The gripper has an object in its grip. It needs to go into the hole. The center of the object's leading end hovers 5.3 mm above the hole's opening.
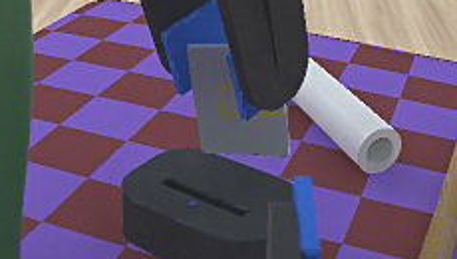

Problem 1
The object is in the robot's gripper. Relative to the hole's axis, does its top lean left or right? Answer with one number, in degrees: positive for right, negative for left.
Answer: -9

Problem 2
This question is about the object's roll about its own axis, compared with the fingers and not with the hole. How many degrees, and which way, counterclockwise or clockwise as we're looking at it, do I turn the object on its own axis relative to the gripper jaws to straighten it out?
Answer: 32 degrees clockwise

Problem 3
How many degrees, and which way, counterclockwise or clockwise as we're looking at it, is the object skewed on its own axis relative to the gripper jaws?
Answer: 32 degrees counterclockwise

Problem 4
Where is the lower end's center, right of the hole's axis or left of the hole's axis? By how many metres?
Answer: Right, 0.010 m

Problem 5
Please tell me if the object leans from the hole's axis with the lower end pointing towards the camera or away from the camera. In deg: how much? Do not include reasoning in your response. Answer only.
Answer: Away, 4°

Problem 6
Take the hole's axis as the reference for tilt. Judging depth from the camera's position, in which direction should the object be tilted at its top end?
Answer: Away from the camera's position

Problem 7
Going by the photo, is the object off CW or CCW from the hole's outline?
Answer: It's off 20° CCW.

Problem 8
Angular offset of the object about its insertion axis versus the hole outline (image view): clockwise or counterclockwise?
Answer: counterclockwise

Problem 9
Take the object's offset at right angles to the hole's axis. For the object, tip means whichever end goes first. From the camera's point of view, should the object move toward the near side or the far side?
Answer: Toward the near side.

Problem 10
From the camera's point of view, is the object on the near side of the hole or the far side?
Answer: The far side.
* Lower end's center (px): [245, 152]
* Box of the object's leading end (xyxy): [201, 149, 289, 156]
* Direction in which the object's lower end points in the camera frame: [0.13, 0.85, 0.52]
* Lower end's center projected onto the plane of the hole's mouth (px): [244, 169]
